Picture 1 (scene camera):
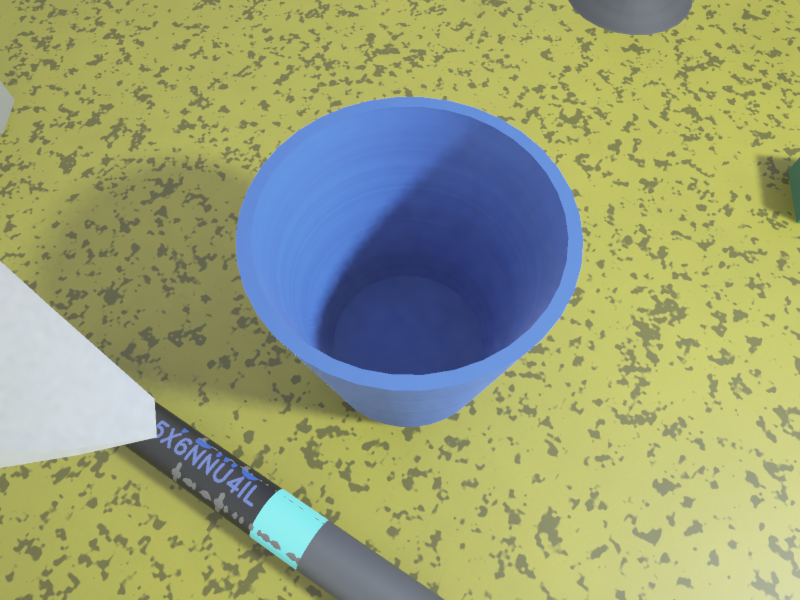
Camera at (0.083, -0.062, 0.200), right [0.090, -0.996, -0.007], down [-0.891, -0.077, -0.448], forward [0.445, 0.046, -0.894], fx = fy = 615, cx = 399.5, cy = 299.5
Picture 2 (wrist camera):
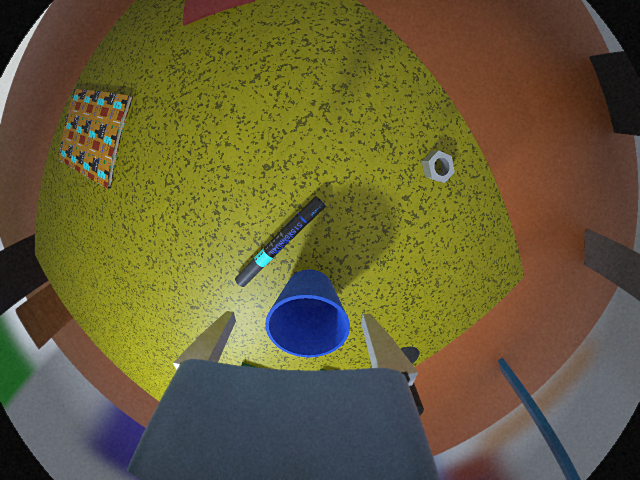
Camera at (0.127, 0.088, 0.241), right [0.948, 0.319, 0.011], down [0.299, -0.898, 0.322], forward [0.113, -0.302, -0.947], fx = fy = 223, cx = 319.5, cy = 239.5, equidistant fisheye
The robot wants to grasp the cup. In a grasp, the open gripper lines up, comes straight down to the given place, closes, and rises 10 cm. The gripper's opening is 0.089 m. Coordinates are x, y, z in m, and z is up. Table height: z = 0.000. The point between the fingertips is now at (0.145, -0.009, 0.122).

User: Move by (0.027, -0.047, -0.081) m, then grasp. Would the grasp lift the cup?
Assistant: No.

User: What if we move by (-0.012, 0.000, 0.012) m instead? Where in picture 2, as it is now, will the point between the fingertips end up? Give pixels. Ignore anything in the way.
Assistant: (276, 325)

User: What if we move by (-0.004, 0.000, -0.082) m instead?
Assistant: (299, 265)

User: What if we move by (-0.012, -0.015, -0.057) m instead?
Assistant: (285, 289)

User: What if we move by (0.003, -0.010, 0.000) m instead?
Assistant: (297, 330)

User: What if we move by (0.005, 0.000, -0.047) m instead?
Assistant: (306, 286)

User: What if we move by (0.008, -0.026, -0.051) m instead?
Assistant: (302, 307)

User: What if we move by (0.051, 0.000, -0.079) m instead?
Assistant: (351, 282)

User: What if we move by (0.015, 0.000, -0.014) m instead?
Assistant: (318, 313)
